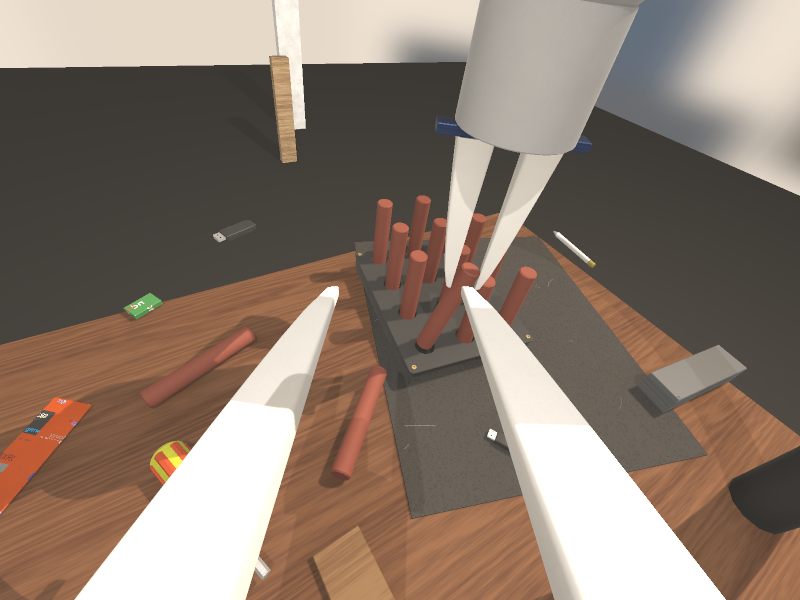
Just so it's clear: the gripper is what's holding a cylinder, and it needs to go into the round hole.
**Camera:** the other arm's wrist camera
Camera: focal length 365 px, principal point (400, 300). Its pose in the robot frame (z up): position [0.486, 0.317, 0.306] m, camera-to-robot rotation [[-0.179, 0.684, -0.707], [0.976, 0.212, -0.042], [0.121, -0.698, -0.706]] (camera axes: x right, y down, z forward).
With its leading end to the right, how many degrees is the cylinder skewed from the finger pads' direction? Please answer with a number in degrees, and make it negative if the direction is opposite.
-12
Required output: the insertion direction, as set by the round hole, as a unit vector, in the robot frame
[0.00, 0.00, -1.00]
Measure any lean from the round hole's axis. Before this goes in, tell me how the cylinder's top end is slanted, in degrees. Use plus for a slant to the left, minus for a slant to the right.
-12°
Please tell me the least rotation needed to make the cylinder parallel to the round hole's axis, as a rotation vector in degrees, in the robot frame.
[12, 2, 0]
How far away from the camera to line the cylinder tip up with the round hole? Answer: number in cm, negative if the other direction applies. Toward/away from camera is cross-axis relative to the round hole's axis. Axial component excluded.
-0.08
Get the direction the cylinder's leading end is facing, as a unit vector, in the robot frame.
[0.03, -0.21, -0.98]
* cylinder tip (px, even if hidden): (424, 343)
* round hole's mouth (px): (424, 345)
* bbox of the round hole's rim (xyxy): [414, 337, 434, 353]
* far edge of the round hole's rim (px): (426, 338)
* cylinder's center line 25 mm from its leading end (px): (434, 326)
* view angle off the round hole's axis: 39°
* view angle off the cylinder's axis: 43°
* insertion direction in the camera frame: [-0.12, 0.70, 0.71]
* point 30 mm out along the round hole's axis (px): (430, 325)
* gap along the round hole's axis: 0.25 cm
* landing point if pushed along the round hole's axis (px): (423, 344)
